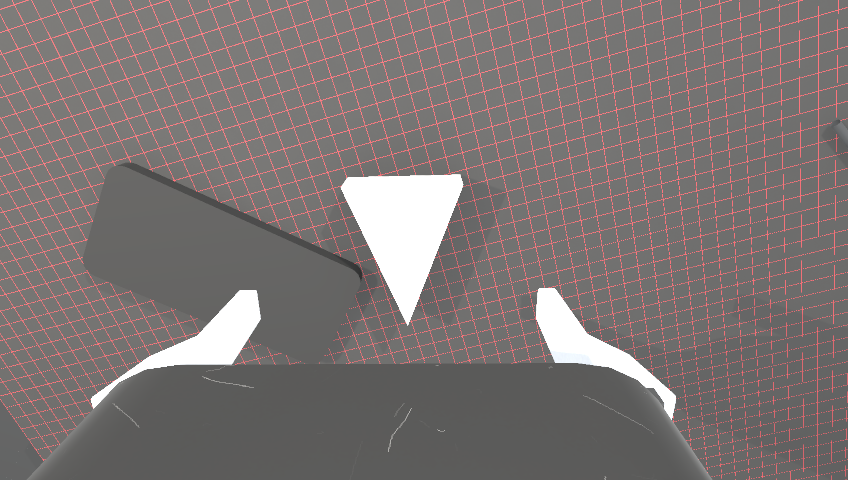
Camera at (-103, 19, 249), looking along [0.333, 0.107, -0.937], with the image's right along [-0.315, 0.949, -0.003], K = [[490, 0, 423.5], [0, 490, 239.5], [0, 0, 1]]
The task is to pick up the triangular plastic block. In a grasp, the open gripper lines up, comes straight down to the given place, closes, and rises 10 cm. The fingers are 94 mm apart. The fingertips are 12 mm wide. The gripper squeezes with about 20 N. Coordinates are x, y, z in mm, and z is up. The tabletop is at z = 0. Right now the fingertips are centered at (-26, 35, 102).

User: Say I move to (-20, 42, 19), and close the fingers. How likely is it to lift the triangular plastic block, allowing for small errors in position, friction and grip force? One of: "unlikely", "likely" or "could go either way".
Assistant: likely

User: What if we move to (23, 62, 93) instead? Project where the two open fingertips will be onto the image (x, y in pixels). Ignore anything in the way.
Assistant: (308, 417) and (546, 416)

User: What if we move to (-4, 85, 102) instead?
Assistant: (381, 395) and (641, 394)
